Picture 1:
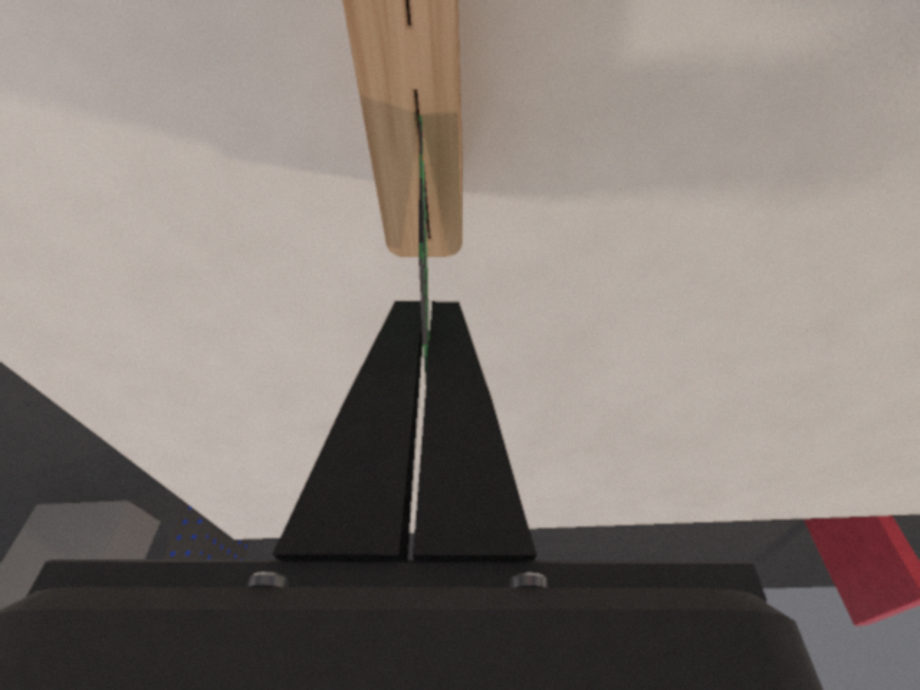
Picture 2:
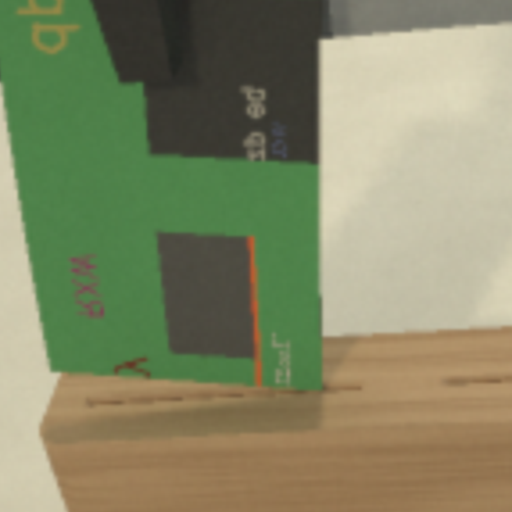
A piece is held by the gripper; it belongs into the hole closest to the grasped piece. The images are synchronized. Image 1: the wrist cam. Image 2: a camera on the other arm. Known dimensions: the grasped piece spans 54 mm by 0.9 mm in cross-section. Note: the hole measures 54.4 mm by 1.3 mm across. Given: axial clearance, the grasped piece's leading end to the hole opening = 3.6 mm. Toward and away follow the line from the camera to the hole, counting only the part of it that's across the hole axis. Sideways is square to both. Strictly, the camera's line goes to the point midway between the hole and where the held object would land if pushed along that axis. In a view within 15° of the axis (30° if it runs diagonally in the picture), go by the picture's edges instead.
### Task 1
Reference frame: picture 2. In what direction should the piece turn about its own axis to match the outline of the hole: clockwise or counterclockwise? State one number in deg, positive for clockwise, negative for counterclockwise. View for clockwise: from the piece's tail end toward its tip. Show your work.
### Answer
Across its tip, its midline runs from [57, 371] to [315, 389]
Matched to the hole, that would run from [56, 375] to [316, 385]
So it's rolled about 3° clockwise
Answer: -3

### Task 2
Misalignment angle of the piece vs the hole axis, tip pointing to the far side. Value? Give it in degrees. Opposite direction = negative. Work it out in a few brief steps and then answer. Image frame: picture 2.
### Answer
Tip at [183, 380]
50 mm back along its center line: [161, 154]
If it were straight, that would be at [130, 144]
The difference has a component of 13.2 px to the near side
At about 2.46 px/mm, that's 13.2 / 2.46 = 5.4 mm
Its tail end leans asin(5.4 / 50) = 6° that way, so its tip points to the far side
Answer: 6
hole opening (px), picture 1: [423, 174]
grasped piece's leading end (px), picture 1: [424, 197]
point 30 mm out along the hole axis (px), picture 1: [417, 225]
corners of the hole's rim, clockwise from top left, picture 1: [413, 93], [417, 93], [430, 237], [427, 237]
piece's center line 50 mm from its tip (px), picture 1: [425, 276]
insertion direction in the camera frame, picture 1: [-0.01, -0.75, 0.66]
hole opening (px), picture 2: [220, 393]
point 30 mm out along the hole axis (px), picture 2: [191, 260]
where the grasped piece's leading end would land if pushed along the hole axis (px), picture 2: [187, 395]
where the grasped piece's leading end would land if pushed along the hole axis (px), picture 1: [424, 191]

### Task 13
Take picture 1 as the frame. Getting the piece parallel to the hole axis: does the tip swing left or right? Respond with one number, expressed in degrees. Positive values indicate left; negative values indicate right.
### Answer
-3

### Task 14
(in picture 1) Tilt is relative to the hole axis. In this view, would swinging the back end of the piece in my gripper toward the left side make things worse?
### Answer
No
